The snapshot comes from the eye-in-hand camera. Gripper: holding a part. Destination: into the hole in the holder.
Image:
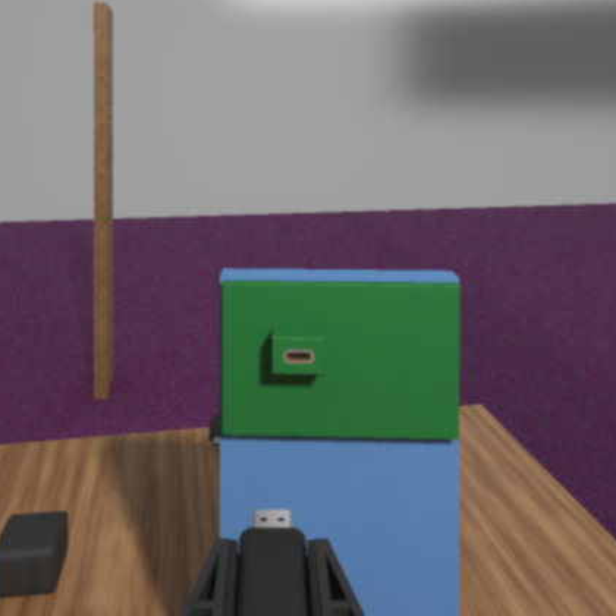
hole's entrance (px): [298, 356]
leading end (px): [272, 515]
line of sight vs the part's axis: 34.1°
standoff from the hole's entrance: 80.4 mm
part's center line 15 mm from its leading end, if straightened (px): [269, 569]
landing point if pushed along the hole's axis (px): [281, 355]
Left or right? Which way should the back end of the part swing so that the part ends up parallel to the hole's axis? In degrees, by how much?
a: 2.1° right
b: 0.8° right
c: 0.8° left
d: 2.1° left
d
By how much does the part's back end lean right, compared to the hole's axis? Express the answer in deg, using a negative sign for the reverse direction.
2.1
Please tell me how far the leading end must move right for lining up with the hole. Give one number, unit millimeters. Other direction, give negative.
6.0
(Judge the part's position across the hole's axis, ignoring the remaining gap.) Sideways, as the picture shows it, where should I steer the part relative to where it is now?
Further right
